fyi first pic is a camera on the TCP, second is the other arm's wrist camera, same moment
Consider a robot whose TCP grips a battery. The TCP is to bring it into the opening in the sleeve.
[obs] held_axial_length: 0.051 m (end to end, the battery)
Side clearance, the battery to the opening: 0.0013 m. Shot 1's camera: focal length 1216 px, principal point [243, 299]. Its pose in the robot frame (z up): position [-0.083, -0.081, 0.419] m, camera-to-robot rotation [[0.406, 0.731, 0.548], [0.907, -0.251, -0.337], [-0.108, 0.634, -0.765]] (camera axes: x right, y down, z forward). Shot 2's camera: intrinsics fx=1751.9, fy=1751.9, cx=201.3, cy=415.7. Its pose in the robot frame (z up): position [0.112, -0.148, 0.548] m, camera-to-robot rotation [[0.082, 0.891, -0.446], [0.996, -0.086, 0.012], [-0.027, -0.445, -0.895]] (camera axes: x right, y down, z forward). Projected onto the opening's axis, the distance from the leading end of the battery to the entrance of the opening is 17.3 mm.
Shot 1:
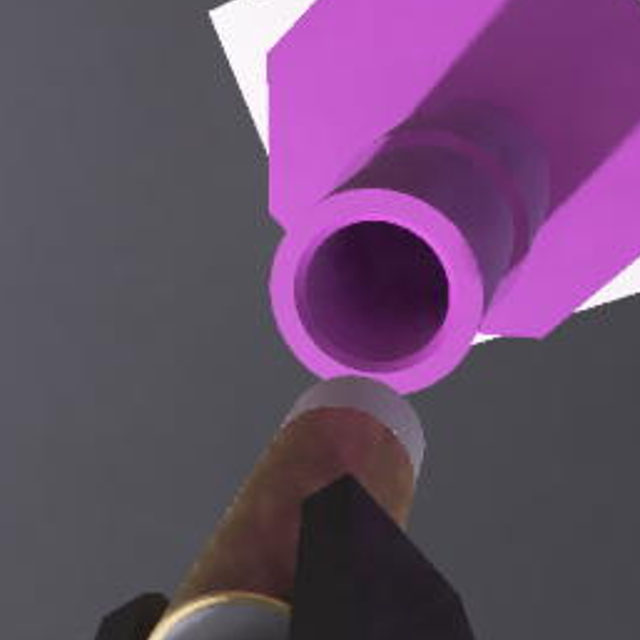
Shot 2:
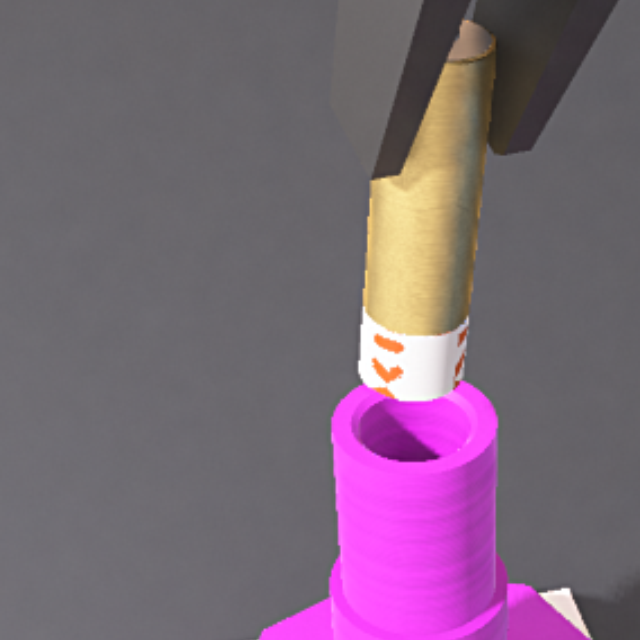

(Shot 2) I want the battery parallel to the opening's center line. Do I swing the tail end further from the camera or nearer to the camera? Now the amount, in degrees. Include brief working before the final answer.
Tip at [410, 373]
30 mm back along its center line: [426, 182]
If it were straight, that would be at [405, 187]
The difference has a component of 4.6 px further from the camera
At about 4.03 px/mm, that's 4.6 / 4.03 = 1.1 mm
Its tail end leans asin(1.1 / 30) = 2° that way, so its tip points nearer to the camera
=> 2° nearer
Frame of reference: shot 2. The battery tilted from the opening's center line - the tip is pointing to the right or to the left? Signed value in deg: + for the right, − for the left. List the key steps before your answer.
Tip at [410, 373]
30 mm back along its center line: [426, 182]
If it were straight, that would be at [405, 187]
The difference has a component of 21.7 px to the right
At about 7.83 px/mm, that's 21.7 / 7.83 = 2.8 mm
Its tail end leans asin(2.8 / 30) = 5° that way, so its tip points to the left
=> -5
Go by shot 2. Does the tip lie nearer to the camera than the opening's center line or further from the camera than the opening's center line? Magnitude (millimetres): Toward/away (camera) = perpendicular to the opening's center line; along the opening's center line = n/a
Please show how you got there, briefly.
Shot 2: tip at [410, 373], opening at [413, 421]
Shot 1: tip at [354, 440], opening at [374, 294]
Let g be the gap along the axis, d the offset away from shot 2's camera, and s the offset to the right in shot 2
s ≈ -0.3 mm
In shot 2 it looks 6.8 mm out along the axis: 0.78 g + 0.62 d = 6.8
In shot 1 it looks 13.0 mm out along the axis: 0.33 g - 0.65 d - 0.69 s = 13.0
Solving: g = 17.4 mm, d = -10.9 mm
=> 10.9 mm nearer
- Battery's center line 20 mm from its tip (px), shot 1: [322, 515]
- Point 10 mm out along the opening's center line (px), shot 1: [354, 319]
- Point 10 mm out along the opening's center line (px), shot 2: [412, 368]
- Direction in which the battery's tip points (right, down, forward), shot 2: [0.00, 0.81, 0.59]
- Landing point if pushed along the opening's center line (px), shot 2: [413, 468]
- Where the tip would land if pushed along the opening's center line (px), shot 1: [387, 385]
